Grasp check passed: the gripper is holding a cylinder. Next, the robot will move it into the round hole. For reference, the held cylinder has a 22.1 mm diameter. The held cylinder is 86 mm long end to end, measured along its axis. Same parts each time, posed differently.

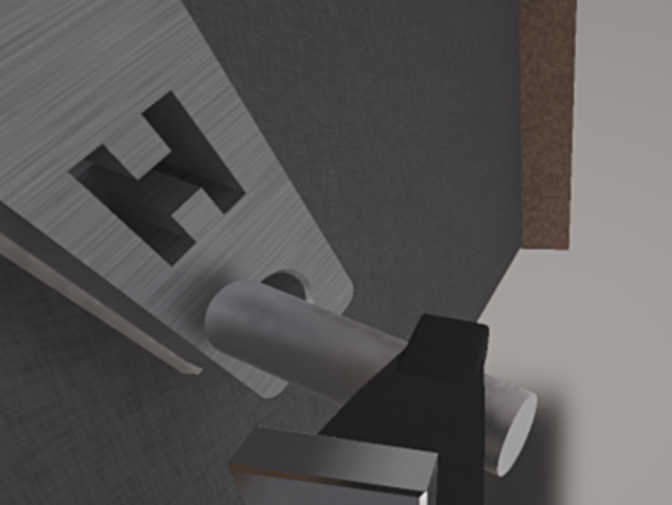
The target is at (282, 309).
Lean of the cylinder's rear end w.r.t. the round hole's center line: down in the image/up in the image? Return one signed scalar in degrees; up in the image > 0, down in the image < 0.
0.3

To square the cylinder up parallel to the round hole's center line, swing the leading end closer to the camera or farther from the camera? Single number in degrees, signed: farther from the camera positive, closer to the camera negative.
0.1

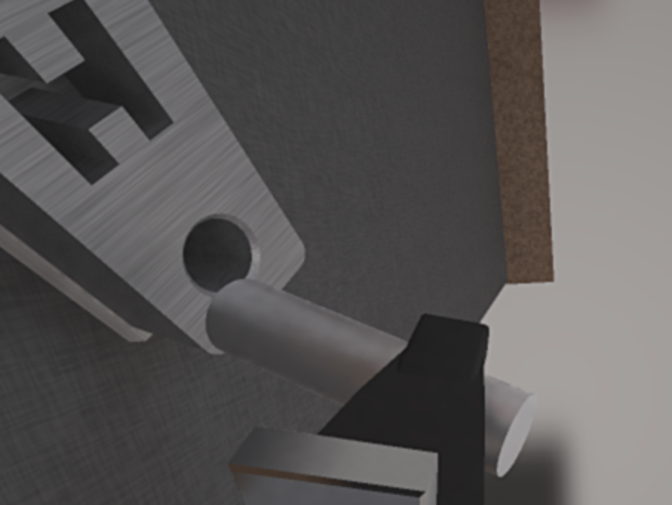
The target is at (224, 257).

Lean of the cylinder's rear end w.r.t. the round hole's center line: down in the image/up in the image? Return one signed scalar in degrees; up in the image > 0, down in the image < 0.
-5.4

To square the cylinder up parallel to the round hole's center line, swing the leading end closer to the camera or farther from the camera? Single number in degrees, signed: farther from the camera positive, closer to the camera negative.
1.4

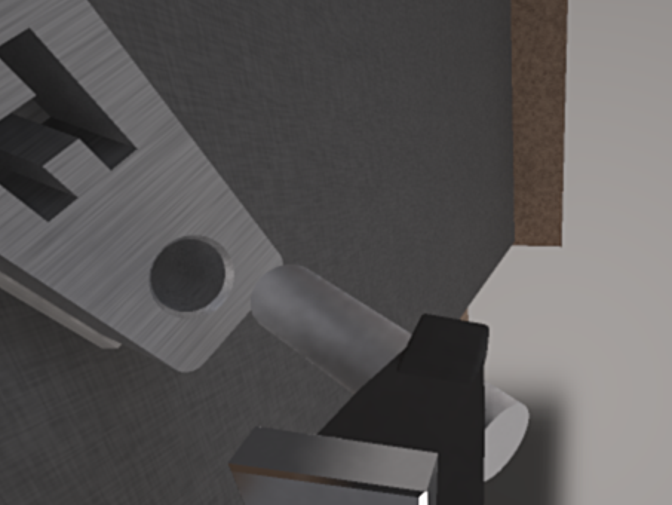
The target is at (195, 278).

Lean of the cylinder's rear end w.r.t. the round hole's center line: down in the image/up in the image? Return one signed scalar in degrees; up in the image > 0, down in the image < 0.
-8.8

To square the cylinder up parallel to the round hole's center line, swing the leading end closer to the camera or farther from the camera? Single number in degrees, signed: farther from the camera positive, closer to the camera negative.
-11.0

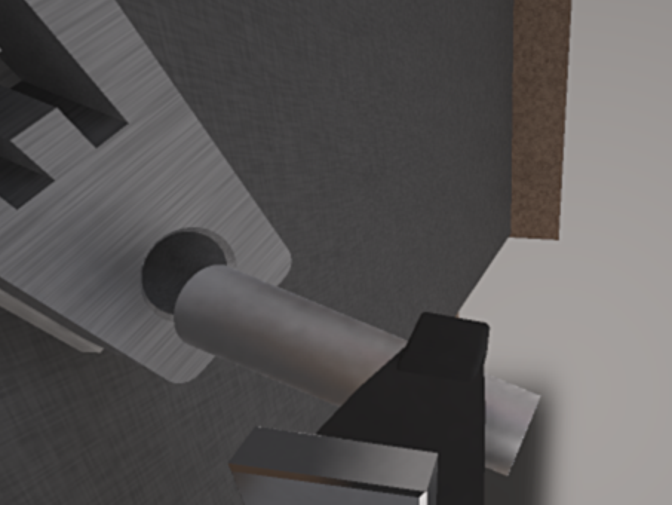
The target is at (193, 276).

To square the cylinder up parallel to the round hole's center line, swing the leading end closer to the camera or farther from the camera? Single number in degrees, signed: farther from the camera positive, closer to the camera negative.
9.4

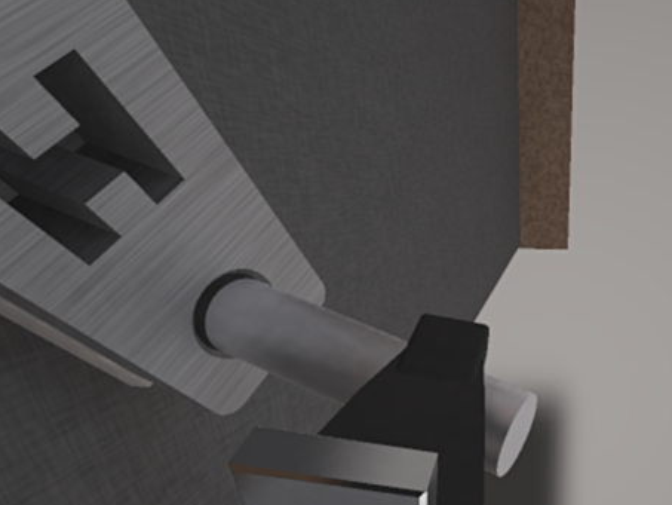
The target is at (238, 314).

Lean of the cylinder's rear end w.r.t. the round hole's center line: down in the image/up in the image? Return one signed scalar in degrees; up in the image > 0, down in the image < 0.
-0.1

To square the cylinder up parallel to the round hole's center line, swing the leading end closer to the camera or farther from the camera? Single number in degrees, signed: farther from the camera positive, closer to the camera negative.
0.0

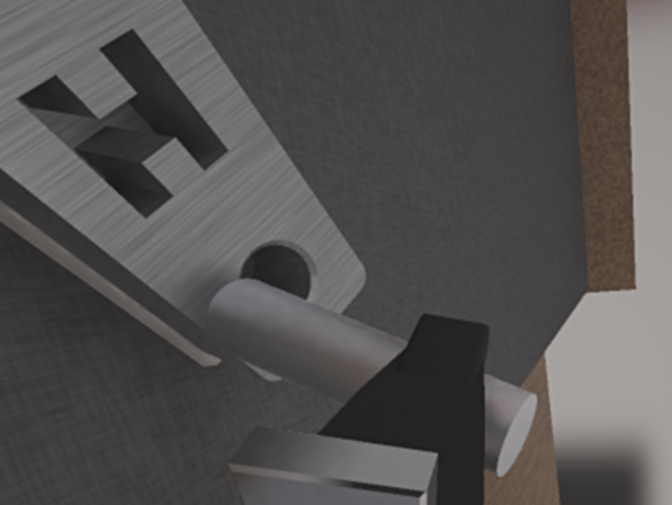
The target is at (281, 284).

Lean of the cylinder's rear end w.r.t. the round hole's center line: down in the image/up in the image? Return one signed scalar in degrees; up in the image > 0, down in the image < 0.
-3.2

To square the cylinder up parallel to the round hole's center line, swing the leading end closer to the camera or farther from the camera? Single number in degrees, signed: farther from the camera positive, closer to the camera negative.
11.2

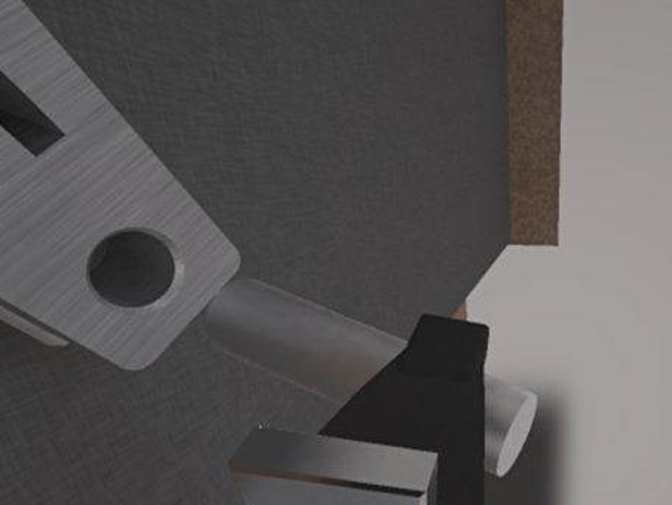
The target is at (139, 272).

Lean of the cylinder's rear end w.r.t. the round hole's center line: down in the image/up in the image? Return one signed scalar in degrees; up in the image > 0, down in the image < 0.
0.0

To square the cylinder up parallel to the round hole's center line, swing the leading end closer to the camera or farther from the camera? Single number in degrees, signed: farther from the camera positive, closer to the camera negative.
0.0

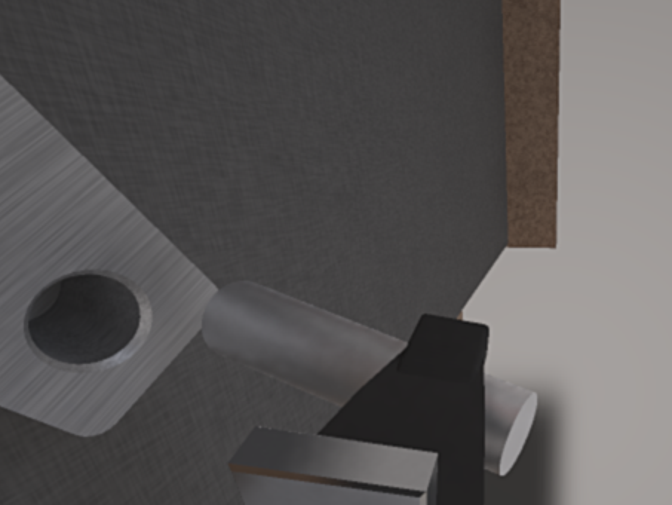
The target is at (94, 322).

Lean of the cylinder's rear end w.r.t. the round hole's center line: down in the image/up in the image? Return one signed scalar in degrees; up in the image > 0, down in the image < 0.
0.5

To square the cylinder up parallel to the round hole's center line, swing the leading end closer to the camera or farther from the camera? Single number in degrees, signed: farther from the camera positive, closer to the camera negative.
0.4
